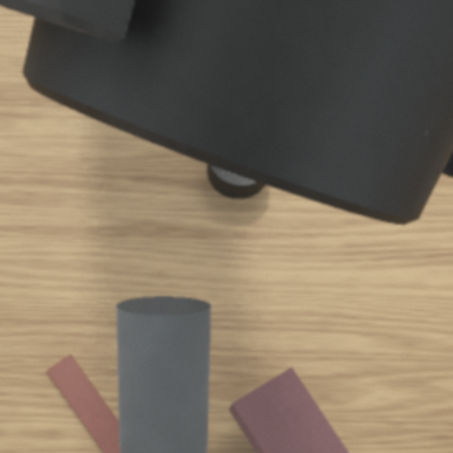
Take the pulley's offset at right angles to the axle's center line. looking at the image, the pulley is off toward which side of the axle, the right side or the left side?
the right side
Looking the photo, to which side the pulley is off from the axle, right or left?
Right
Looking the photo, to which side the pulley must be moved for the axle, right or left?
Left
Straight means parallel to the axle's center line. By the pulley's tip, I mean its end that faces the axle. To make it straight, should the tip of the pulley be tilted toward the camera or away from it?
The tip should be tilted 5.0° toward the camera.
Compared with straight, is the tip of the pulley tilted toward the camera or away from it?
The tip is tilted 5.0° away from the camera.
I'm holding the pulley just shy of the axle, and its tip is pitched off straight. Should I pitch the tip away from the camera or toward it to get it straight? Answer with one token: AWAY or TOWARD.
TOWARD
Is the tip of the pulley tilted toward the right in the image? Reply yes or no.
no
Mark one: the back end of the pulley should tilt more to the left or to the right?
left
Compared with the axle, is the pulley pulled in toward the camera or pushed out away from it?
Pushed out
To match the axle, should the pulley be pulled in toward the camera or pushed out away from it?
Pulled in
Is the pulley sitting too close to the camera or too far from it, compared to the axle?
Too far
